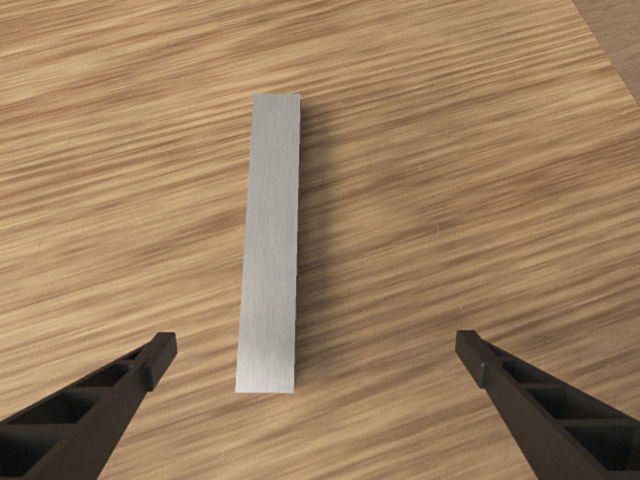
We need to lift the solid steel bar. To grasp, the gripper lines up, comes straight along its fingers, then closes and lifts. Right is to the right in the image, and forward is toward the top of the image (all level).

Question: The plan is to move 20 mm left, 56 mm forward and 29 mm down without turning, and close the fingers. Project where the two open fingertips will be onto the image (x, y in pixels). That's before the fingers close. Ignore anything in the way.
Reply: (168, 213) and (376, 212)

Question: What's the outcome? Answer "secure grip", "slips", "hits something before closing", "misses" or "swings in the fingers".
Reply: secure grip

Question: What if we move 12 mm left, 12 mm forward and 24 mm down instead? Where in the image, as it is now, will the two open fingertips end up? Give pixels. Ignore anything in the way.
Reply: (170, 313) and (401, 312)

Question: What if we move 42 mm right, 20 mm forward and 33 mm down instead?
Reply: (305, 297) and (519, 296)
